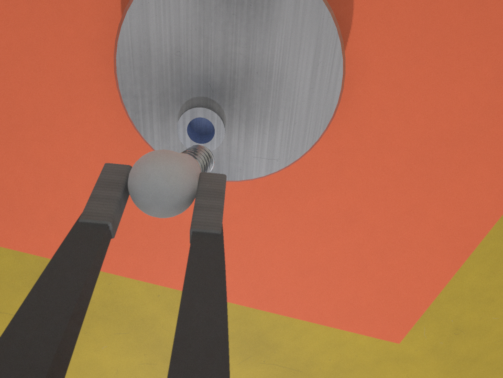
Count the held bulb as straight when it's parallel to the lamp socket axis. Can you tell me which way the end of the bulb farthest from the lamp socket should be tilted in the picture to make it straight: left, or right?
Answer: Right

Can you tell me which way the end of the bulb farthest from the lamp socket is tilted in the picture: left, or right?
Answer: Left

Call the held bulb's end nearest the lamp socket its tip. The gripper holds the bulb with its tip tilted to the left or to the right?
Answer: The tip is tilted to the right.

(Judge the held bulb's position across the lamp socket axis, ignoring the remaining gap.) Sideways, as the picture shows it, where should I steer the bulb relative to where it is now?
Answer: Further left

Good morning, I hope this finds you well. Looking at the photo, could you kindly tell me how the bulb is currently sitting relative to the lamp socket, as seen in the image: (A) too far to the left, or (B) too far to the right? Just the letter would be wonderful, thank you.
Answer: B

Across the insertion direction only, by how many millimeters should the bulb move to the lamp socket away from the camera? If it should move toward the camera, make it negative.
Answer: +3 mm

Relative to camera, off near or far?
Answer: Near

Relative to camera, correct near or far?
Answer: Far
